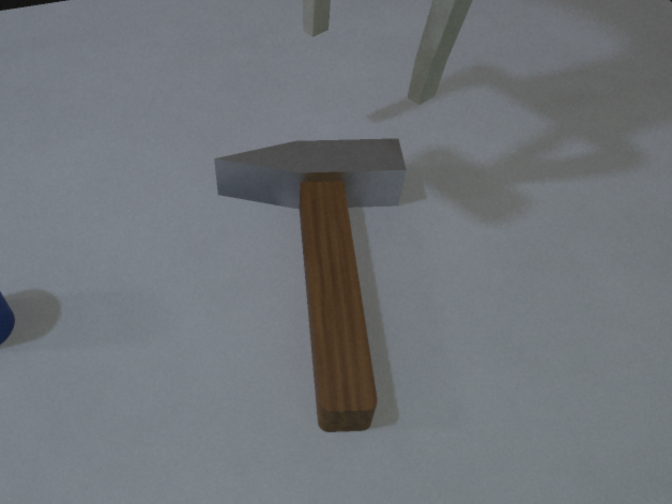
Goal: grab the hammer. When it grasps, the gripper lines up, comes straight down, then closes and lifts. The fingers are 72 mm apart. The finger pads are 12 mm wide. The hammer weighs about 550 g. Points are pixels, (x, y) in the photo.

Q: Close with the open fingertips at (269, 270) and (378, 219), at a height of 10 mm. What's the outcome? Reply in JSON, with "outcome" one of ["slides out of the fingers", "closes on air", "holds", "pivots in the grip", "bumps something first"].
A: {"outcome": "pivots in the grip"}
